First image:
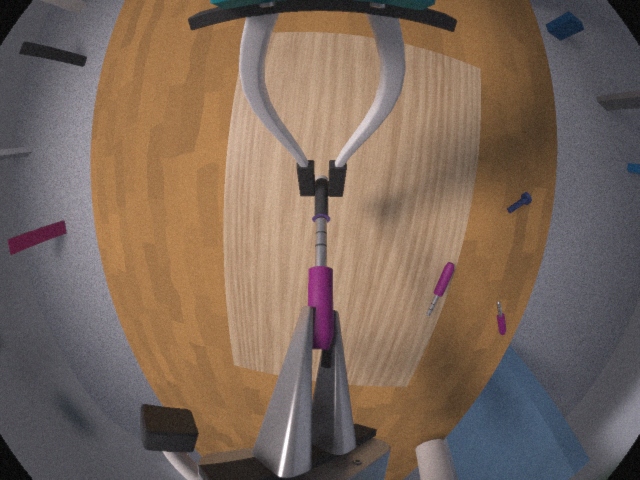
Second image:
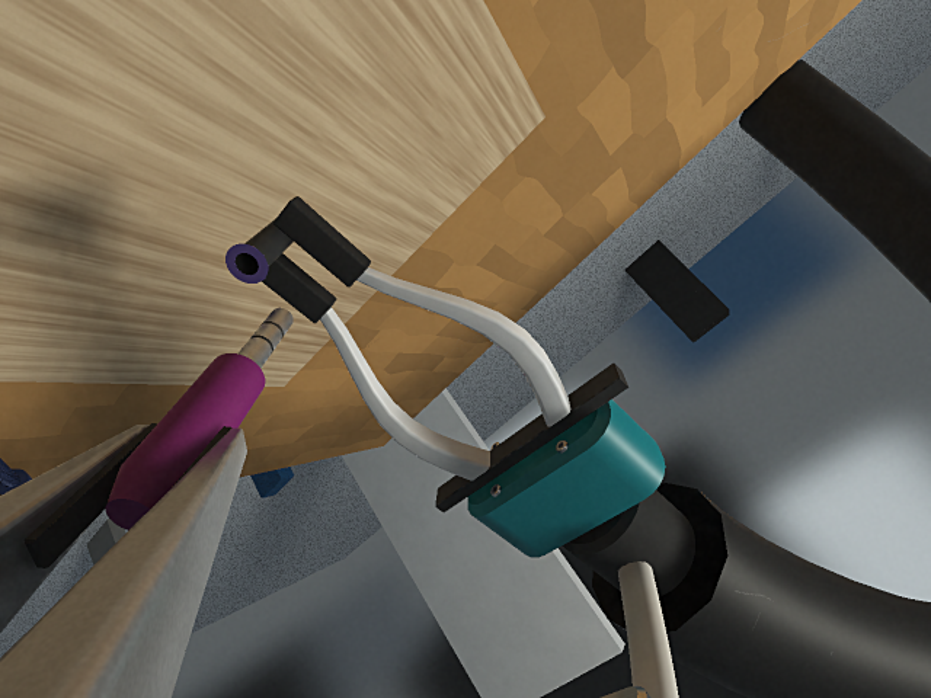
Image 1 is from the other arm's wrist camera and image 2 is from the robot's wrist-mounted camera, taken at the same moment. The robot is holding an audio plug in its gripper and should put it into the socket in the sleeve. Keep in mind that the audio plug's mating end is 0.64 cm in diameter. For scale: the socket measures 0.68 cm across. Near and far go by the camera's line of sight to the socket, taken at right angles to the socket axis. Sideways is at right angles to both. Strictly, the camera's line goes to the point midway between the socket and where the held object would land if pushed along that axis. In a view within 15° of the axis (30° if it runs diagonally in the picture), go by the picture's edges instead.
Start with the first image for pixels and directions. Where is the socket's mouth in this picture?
x=321, y=219

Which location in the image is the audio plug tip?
x=321, y=219

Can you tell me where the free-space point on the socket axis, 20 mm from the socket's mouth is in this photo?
x=321, y=247

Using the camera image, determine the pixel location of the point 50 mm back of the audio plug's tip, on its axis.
x=320, y=308

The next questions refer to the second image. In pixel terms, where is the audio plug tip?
x=283, y=316

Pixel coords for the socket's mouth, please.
x=246, y=264

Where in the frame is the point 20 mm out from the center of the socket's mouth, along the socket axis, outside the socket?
x=214, y=293

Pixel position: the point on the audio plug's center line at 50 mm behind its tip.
x=194, y=433

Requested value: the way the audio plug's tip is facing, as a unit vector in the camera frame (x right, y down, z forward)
[0.04, -0.53, 0.85]

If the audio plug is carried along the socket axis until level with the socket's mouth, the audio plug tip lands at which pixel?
x=294, y=301

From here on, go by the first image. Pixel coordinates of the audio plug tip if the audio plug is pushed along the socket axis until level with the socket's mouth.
x=321, y=204

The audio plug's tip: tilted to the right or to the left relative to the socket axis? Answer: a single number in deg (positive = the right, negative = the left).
0.0
